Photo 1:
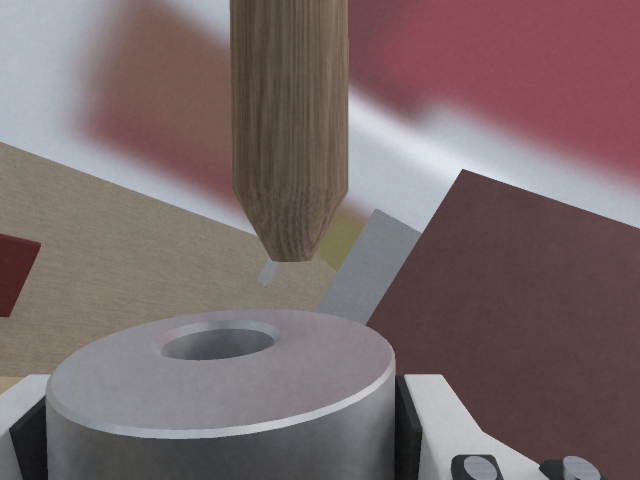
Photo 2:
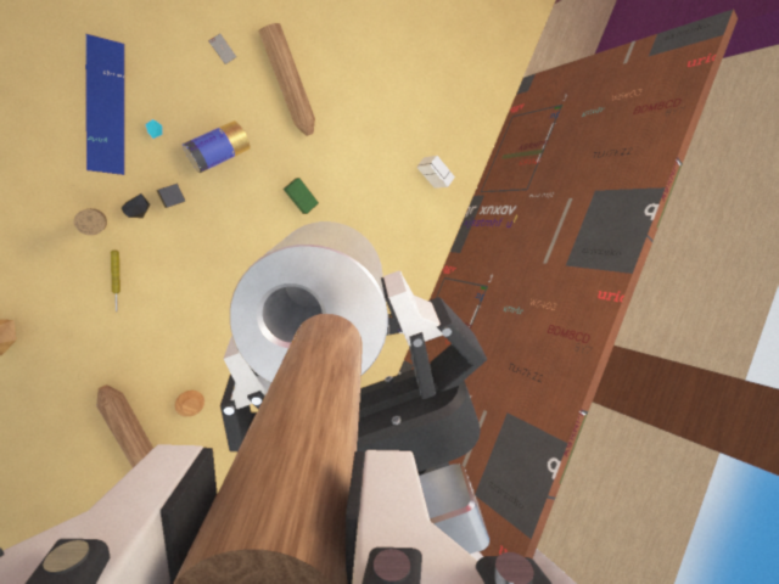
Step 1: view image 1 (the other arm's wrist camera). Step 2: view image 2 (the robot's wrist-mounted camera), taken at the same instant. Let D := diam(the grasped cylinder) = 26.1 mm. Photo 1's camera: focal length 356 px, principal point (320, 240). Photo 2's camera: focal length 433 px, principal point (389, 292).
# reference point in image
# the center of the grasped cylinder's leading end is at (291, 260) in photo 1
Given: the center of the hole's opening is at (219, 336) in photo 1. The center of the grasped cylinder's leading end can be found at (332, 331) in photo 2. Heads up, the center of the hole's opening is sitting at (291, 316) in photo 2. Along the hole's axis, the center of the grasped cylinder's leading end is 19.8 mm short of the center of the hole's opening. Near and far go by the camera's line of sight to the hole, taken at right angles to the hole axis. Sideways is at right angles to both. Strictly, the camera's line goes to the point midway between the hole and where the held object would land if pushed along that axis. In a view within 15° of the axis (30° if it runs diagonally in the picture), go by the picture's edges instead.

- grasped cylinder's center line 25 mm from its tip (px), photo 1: (290, 149)
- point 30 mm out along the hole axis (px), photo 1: (218, 216)
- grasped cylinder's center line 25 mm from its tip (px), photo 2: (325, 356)
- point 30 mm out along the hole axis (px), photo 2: (278, 342)
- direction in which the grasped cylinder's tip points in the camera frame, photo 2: [-0.03, -0.27, 0.96]
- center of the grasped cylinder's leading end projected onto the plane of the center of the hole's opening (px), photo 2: (335, 316)
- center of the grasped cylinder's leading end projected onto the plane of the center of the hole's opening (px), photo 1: (291, 345)

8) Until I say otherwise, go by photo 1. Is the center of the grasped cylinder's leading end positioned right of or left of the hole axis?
right

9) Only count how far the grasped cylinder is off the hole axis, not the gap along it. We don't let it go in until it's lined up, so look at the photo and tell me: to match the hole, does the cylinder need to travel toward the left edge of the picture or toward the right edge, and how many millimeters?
Toward the left edge, 17.0 mm

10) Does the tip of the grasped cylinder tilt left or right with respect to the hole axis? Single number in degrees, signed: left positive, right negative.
-0.2

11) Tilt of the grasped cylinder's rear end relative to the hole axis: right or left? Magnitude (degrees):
0.2° left

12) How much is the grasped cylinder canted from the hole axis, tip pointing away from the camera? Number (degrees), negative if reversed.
-0.5

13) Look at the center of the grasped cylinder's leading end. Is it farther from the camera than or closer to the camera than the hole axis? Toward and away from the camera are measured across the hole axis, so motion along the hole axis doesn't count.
closer
